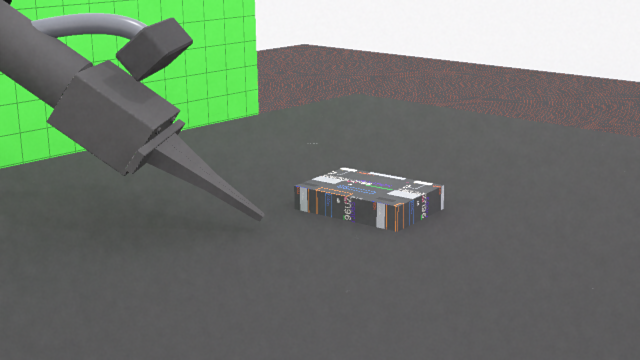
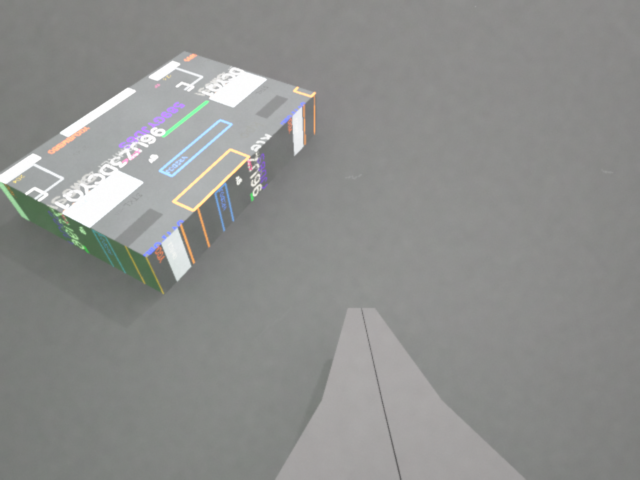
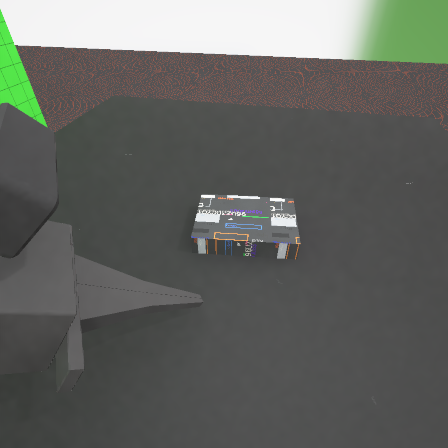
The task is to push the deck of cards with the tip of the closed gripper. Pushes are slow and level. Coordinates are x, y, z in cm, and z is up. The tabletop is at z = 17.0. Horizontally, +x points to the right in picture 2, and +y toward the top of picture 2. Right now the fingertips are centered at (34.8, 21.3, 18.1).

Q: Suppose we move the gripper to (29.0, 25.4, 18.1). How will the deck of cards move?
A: It slides, and turns clockwise by about 15° (seen from above).

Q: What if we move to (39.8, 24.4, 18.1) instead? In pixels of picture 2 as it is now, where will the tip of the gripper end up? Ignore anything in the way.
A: (518, 223)

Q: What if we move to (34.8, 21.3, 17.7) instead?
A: (359, 323)

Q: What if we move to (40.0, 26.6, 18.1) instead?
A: (507, 175)

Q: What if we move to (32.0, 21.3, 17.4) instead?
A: (253, 328)
